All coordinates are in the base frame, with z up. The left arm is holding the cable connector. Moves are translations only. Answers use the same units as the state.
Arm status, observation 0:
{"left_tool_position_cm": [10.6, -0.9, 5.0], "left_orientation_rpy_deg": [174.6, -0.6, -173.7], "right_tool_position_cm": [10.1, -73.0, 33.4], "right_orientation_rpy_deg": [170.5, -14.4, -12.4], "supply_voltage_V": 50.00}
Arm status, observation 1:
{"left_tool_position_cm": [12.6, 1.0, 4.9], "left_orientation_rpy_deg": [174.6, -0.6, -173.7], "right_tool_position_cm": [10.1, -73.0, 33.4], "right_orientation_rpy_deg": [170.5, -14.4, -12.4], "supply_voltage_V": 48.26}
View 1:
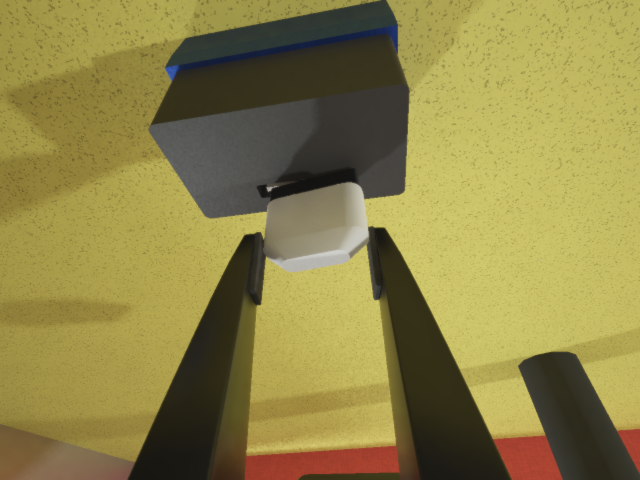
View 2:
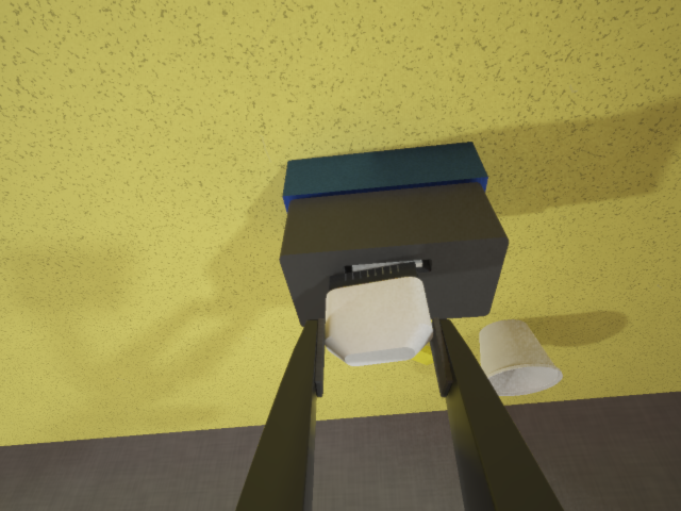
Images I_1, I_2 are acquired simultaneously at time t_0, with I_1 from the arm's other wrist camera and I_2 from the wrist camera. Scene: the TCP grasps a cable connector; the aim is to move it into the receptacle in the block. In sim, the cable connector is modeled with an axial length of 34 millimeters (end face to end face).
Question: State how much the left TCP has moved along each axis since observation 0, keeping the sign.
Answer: [2.0, 1.9, -0.1]
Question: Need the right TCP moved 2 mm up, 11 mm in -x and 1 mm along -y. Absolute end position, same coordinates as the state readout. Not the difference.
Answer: [9.0, -73.1, 33.6]
